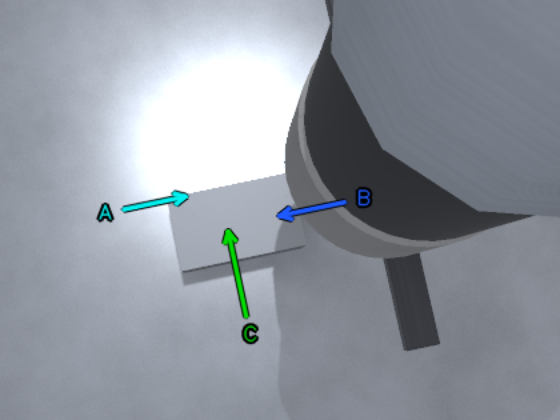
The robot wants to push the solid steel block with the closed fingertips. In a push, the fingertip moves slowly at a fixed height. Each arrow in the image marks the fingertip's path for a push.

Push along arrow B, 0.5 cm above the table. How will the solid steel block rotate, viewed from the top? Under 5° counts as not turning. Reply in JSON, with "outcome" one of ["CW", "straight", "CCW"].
{"outcome": "straight"}
